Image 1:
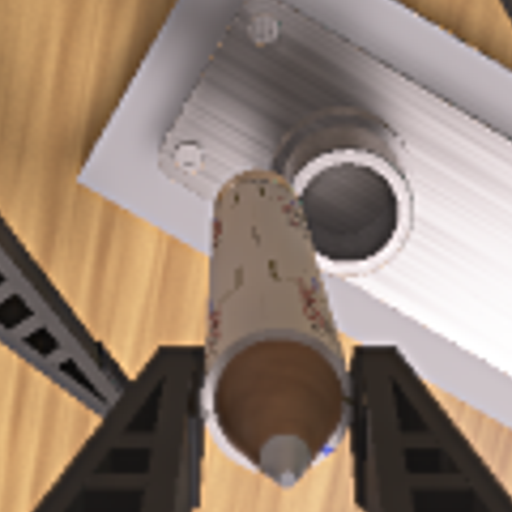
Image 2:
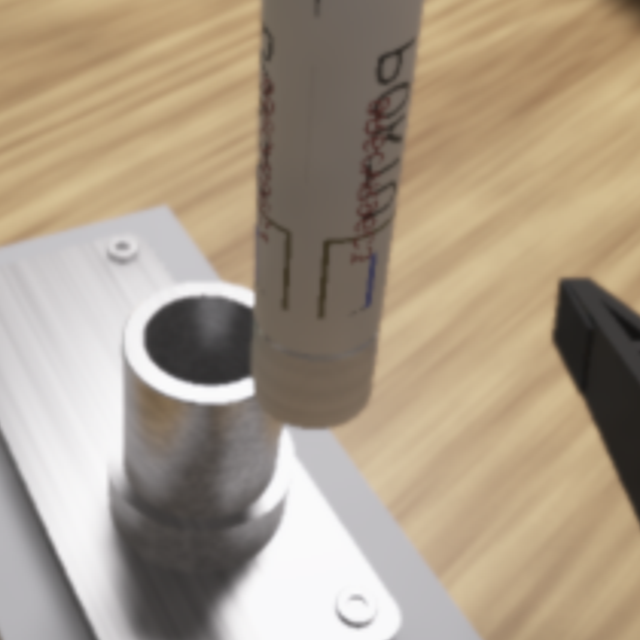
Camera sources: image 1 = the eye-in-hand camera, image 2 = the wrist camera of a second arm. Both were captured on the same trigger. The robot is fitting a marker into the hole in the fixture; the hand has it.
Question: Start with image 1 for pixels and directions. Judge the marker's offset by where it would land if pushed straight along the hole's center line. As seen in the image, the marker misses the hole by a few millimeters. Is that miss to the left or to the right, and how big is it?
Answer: To the left, 15.2 mm

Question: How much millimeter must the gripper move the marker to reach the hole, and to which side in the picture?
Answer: 15.2 mm to the right

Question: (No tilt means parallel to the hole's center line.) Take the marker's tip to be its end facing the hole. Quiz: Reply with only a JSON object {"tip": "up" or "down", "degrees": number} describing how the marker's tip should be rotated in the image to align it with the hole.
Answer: {"tip": "up", "degrees": 3}

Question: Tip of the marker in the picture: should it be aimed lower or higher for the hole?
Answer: higher

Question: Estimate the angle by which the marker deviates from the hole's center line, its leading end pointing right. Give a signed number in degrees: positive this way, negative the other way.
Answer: -2

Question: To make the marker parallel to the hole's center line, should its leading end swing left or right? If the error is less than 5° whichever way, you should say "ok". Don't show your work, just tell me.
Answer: ok
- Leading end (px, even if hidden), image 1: (257, 212)
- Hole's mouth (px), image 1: (348, 213)
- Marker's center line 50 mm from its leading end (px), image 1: (263, 271)
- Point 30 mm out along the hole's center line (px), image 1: (356, 256)
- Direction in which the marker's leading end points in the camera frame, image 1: [-0.04, -0.23, 0.97]
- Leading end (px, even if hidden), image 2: (311, 388)
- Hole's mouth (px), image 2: (208, 338)
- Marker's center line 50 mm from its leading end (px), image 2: (339, 32)
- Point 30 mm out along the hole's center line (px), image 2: (221, 145)
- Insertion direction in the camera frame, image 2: [-0.07, 0.75, 0.66]
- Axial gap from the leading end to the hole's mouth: 0.6 mm
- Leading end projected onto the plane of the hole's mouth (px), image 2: (310, 391)
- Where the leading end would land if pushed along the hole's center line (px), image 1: (257, 211)

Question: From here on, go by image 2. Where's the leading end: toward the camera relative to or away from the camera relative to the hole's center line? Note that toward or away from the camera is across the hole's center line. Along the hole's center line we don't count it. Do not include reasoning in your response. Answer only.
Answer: Toward
